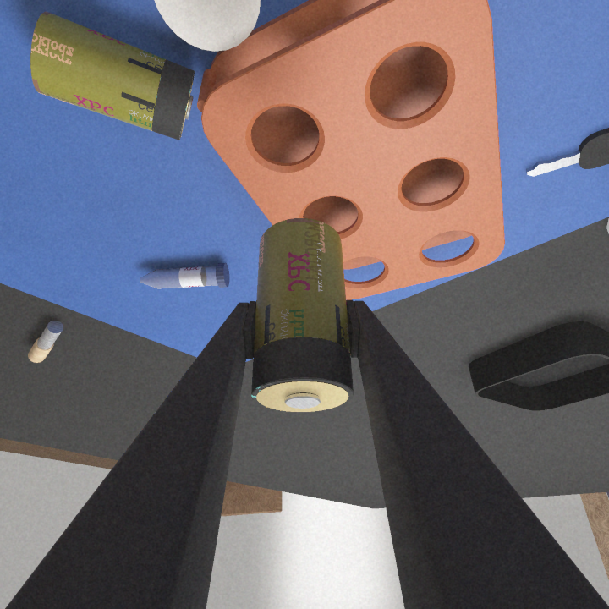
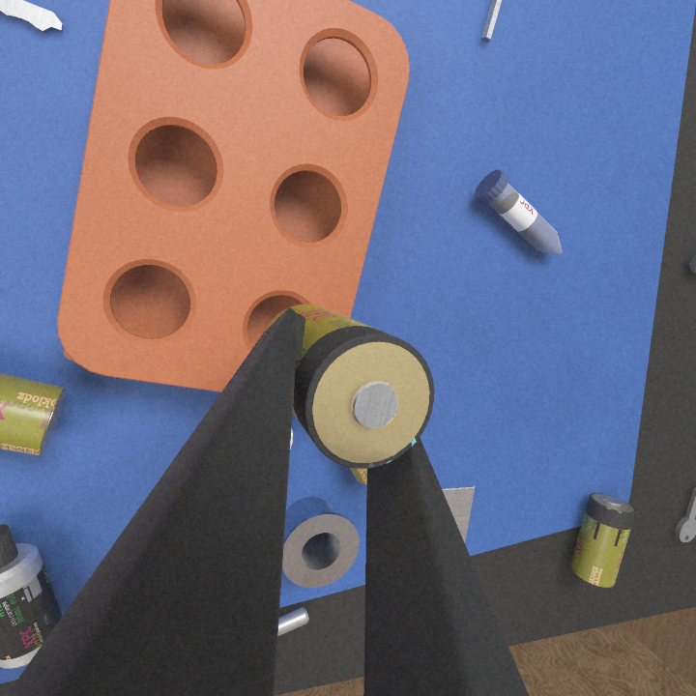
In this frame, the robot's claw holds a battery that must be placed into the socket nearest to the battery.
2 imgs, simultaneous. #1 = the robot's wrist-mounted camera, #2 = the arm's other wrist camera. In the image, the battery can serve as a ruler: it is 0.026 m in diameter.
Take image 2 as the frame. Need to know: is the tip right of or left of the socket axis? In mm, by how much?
4 mm left
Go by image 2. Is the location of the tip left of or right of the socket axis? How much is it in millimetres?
4 mm left
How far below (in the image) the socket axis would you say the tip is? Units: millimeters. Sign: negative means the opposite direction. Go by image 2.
-3
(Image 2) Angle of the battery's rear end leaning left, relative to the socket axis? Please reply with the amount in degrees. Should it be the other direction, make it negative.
0
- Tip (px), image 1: [300, 245]
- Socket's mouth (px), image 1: [285, 141]
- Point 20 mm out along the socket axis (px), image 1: [284, 176]
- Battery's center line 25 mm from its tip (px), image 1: [301, 313]
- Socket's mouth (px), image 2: [281, 329]
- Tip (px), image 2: [304, 349]
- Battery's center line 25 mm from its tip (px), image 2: [332, 371]
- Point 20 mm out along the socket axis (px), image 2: [293, 338]
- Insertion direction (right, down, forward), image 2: [-0.34, -0.21, 0.92]
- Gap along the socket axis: 53 mm
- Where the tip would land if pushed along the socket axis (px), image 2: [270, 321]
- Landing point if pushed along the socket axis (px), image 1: [299, 140]
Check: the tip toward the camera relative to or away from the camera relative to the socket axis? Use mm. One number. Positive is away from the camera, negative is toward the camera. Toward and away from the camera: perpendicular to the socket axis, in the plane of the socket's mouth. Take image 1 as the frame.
0
